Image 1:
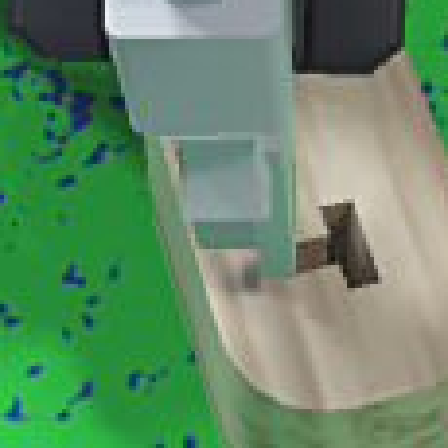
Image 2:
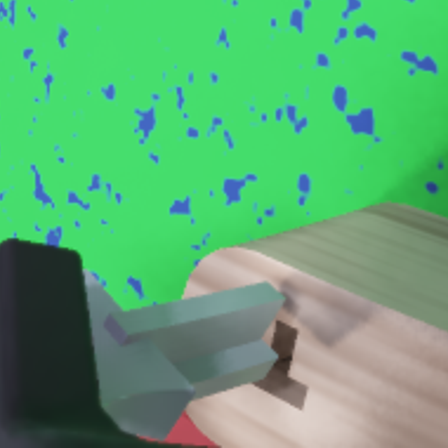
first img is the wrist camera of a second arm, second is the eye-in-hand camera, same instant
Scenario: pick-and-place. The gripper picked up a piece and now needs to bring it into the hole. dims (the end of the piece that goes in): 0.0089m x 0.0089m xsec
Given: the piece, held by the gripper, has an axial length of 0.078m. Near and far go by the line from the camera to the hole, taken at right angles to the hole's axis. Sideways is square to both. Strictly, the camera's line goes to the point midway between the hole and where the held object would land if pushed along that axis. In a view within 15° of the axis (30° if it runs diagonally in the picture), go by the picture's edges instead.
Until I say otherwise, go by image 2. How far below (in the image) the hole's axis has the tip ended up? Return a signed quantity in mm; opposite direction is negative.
-5

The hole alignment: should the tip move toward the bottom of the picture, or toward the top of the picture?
down

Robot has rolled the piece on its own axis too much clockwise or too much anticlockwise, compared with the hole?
clockwise

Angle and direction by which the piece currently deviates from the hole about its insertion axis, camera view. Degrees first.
18° clockwise

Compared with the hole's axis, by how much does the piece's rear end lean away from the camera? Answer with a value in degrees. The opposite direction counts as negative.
-3

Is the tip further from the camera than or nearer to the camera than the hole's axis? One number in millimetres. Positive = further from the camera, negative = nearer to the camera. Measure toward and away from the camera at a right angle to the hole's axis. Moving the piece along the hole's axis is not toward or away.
-5

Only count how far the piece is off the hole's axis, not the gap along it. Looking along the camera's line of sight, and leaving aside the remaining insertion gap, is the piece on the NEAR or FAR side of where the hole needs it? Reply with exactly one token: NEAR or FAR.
NEAR

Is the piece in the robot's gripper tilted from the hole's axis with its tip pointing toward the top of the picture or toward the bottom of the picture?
down
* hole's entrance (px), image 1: [320, 252]
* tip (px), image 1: [247, 235]
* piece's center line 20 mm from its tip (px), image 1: [228, 119]
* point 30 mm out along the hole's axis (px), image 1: [333, 72]
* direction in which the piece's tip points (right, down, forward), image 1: [0.04, 0.37, 0.93]
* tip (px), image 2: [259, 320]
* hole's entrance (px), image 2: [279, 360]
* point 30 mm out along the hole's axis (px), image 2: [68, 436]
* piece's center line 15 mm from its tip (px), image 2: [158, 345]
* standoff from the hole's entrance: 6 mm
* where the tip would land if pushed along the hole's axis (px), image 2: [294, 307]
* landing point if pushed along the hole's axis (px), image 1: [248, 266]

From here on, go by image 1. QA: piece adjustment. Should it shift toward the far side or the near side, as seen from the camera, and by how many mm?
Far side, 2 mm

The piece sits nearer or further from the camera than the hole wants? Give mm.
Nearer, 2 mm.
